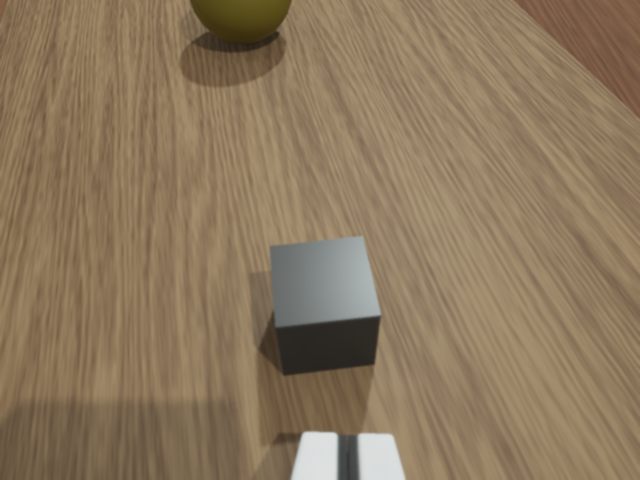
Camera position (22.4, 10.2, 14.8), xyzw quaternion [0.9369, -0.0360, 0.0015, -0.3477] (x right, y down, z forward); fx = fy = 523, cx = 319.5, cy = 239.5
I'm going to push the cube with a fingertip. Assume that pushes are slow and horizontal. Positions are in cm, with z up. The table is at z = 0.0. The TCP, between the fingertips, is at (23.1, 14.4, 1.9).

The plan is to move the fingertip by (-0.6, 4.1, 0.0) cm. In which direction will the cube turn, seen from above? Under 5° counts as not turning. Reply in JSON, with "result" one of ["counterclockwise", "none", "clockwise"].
{"result": "clockwise"}

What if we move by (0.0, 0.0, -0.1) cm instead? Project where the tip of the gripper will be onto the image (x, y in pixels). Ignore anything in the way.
(347, 459)
